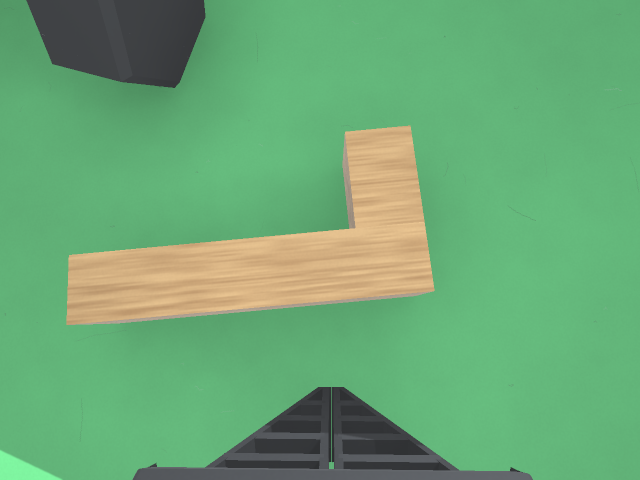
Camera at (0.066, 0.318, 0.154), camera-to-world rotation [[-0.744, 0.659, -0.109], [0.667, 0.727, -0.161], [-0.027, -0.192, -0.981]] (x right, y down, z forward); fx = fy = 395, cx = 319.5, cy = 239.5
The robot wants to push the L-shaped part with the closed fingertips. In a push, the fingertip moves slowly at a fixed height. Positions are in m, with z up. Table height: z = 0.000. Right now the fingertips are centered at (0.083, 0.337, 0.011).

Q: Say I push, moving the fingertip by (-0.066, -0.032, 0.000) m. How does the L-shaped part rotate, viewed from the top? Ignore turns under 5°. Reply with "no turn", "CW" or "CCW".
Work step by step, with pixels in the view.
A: The push goes from (331, 393) to (403, 201).
In the view, it goes mostly up.
The center of mass is at (284, 257).
The push's line passes right of the center of mass.
Pushing up, right of the center of mass, turns it counterclockwise.
Answer: CCW

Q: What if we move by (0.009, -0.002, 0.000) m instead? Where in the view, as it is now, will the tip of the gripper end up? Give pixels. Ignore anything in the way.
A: (307, 406)

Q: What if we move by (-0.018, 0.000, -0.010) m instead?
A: (366, 354)
